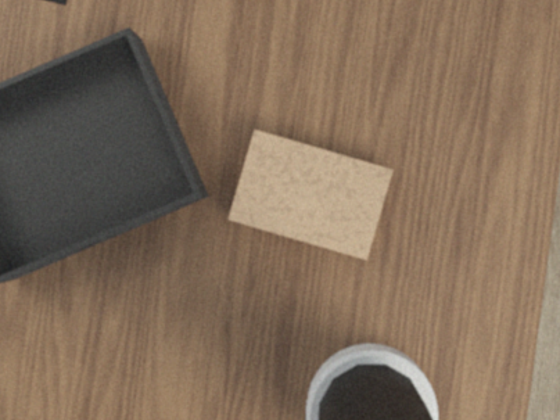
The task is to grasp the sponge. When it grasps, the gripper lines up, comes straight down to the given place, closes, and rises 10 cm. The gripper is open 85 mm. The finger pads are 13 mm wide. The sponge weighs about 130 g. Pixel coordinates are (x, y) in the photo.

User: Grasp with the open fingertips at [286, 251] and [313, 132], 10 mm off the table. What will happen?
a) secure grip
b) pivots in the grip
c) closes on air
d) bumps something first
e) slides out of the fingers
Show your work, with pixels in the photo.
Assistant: Way in: clear.
The fingers overlap it by 17 mm from their tips.
Width at the pads: 63 mm
Once gripped, the pads press on it head-on.
Weight: about 130 g
Center of mass: [311, 195], 8 mm horizontally from the middle of where it's gripped
The pads can hold that.
Answer: a
